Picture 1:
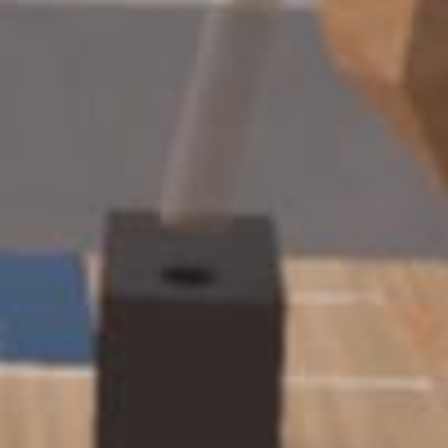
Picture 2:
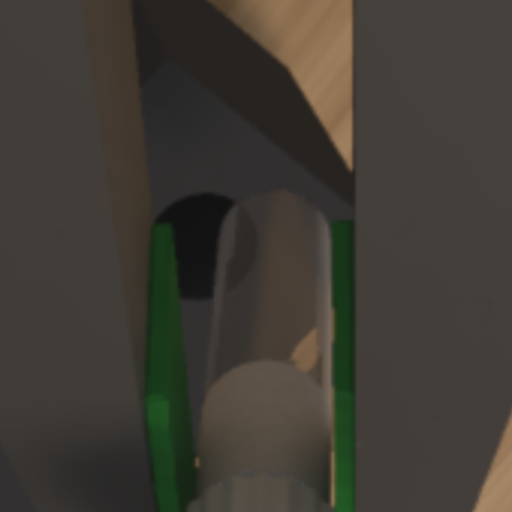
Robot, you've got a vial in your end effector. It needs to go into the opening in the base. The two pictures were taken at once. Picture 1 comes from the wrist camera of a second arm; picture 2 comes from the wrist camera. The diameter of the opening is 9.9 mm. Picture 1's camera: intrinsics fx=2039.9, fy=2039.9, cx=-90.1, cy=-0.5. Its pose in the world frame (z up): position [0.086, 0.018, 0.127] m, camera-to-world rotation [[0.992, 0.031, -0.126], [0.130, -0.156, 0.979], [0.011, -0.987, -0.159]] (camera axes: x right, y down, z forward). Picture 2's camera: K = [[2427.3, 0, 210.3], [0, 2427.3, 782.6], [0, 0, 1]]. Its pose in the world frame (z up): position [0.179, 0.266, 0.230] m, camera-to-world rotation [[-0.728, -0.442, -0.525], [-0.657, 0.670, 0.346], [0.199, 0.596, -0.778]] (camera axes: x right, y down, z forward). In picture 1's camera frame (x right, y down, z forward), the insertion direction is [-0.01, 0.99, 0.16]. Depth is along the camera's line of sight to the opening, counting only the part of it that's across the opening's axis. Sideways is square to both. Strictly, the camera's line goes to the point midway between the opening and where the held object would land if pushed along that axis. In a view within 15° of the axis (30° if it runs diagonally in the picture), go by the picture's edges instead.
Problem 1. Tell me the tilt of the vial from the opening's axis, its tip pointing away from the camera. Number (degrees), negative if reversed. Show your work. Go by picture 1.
If it were straight, the vial would be seen about 75° from end-on
It's seen about 83° from end-on
Its back end leans 83 - 75 = 8° away from the camera, so its tip points toward the camera
=> -8
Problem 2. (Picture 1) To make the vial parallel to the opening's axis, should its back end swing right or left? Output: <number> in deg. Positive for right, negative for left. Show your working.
Tip at [191, 228]
30 mm back along its center line: [240, 22]
If it were straight, that would be at [198, 19]
The difference has a component of 42.8 px right
At about 7.22 px/mm, that's 42.8 / 7.22 = 5.9 mm
Its back end leans asin(5.9 / 30) = 11° that way, so its tip points left
=> -11
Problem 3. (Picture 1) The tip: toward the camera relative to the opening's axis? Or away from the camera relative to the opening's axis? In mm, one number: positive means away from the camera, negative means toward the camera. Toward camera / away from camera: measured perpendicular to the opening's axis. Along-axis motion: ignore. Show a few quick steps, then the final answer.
Picture 1: tip at [191, 228], opening at [191, 276]
Picture 2: tip at [275, 238], opening at [201, 247]
Let g be the gap along the axis, d the offset away from picture 1's camera, and s the offset to the right in picture 1
s ≈ -0.2 mm
In picture 1 it looks 6.7 mm out along the axis: 0.96 g + 0.29 d = 6.7
In picture 2 it looks 5.8 mm across the axis (right is positive): -0.91 d - 0.41 s = 5.8
Solving: g = 8.9 mm, d = -6.3 mm
=> -6.3
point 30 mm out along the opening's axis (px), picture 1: [197, 73]
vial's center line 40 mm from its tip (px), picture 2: [264, 470]
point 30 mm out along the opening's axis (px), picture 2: [278, 415]
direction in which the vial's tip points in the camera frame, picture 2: [0.04, -0.58, 0.81]
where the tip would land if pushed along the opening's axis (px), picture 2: [252, 194]
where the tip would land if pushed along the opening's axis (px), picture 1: [189, 288]
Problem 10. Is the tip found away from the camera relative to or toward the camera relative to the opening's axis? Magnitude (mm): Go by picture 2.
toward, 2.2 mm
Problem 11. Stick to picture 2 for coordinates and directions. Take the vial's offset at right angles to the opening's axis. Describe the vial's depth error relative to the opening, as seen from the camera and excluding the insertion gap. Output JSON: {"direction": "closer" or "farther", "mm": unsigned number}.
{"direction": "closer", "mm": 2.2}
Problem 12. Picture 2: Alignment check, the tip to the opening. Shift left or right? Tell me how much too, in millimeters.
left, 5.8 mm
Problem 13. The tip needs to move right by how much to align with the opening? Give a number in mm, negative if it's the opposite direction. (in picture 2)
-5.8
